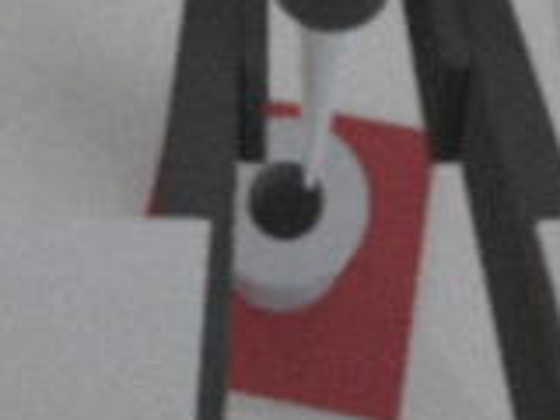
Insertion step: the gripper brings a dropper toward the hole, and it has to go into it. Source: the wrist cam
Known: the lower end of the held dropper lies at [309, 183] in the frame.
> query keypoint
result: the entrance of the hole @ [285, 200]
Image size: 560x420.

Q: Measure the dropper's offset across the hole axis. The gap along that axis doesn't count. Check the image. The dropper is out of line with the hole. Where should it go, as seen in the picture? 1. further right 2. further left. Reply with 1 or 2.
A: 2
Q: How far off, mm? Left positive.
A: -2.8 mm
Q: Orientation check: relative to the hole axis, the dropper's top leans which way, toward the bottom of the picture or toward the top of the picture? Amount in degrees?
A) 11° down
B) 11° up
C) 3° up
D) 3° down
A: B
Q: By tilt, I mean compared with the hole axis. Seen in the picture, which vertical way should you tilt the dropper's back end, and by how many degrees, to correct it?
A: Down, 11°
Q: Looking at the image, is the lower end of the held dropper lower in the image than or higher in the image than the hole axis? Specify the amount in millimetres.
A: Lower, 1.4 mm
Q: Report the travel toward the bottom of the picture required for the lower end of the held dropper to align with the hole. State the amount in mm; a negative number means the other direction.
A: -1.4
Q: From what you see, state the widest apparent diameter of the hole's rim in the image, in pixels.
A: 81 px
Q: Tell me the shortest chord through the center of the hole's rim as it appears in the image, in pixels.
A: 78 px
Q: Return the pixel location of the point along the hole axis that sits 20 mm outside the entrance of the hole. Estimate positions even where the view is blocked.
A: [287, 177]
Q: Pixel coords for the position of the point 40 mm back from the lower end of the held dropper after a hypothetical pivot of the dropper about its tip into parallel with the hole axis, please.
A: [324, 113]
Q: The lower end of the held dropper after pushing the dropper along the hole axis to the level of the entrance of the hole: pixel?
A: [303, 210]
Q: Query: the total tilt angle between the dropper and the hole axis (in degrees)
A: 11°
